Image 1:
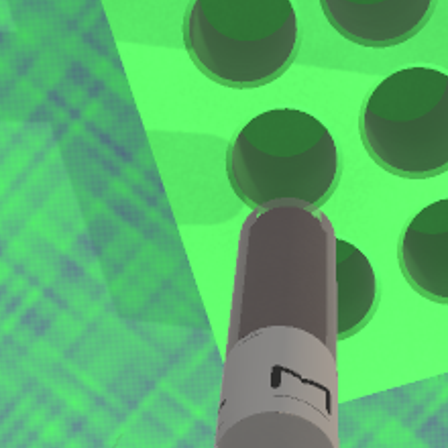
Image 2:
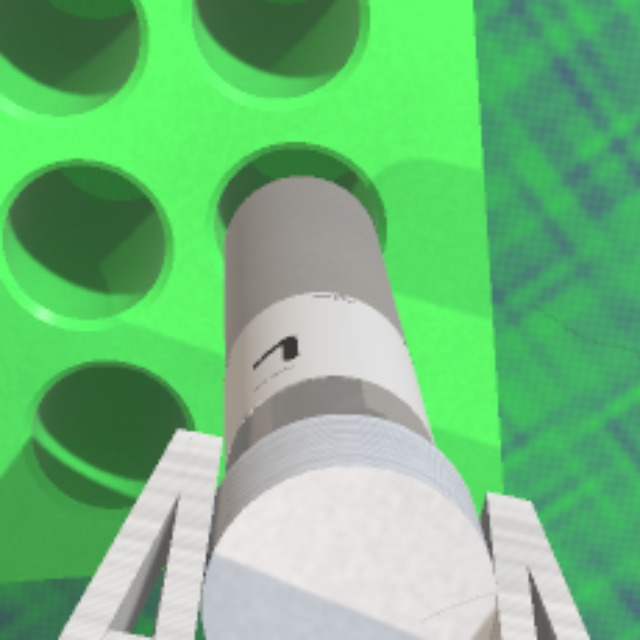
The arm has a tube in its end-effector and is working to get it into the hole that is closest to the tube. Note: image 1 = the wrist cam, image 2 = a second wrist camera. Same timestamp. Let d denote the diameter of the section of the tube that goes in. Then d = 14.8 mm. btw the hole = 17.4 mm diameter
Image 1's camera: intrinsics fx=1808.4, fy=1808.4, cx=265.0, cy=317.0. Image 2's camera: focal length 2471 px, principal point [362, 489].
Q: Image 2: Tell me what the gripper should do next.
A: Swing the tube's tail end 2 deg left and 7 deg to the far side, pivoting on its tip. Shift the tube 6.5 mm to the far side. Then slide it straight in.
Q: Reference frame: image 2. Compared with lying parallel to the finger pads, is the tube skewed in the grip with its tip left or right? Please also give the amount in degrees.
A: 2 deg left
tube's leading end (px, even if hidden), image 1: [287, 240]
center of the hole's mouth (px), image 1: [284, 161]
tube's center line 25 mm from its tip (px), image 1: [283, 308]
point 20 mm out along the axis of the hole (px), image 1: [285, 191]
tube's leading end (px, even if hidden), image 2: [301, 250]
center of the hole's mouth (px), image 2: [296, 230]
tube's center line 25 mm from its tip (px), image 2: [310, 315]
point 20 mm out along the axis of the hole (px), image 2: [291, 296]
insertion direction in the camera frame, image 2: [0.00, -0.42, 0.91]
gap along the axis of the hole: 24.8 mm
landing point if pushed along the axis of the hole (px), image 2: [305, 171]
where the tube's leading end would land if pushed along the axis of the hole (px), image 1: [286, 200]
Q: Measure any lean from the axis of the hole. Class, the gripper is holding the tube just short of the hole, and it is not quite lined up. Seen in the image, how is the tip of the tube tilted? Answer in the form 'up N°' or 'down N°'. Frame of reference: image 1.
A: up 7°
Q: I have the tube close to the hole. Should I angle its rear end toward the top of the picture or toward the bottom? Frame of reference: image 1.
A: Top
